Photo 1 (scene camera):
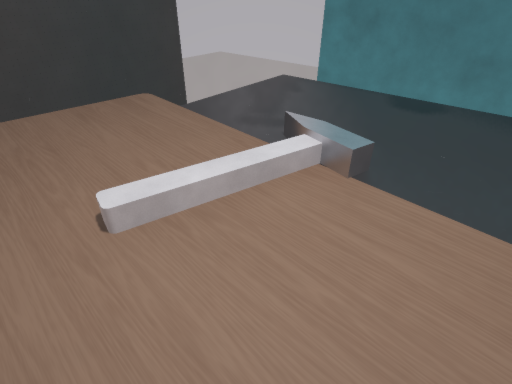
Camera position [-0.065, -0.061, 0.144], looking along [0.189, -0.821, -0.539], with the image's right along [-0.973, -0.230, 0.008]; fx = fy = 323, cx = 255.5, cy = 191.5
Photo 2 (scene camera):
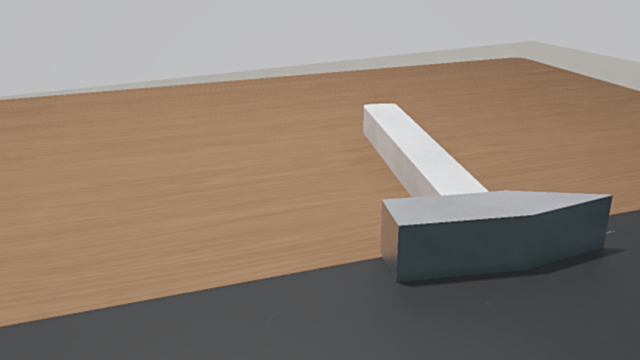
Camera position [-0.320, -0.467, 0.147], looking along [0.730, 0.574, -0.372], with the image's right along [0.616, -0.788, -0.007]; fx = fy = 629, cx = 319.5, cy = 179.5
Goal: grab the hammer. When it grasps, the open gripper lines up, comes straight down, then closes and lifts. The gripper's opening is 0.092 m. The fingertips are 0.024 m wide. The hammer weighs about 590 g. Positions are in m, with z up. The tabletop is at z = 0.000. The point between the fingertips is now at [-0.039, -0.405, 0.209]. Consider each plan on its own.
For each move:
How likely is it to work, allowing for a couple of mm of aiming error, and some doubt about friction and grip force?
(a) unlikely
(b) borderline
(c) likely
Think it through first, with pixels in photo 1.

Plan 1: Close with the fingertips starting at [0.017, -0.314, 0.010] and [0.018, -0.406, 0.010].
Open fingertips: [231, 159] and [253, 124]
Their height above the table: 0.010 m
Way in: a finger hits the hammer at [243, 154].
Answer: a

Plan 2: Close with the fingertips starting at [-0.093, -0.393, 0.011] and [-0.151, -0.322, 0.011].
Open fingertips: [353, 137] and [427, 177]
Their height above the table: 0.011 m
Way in: clear.
Between the pads: nothing. They close 0.009 m to the side of it.
Answer: a

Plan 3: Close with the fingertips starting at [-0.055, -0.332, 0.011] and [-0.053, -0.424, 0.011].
Open fingertips: [312, 158] and [317, 123]
Their height above the table: 0.011 m
Way in: a finger hits the hammer at [306, 148].
Answer: a

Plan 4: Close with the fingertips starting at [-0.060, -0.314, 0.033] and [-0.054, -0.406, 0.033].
Open fingertips: [318, 145] and [319, 109]
Their height above the table: 0.033 m
Way in: clear.
Between the pads: nothing. They close 0.005 m short of it.
Answer: a
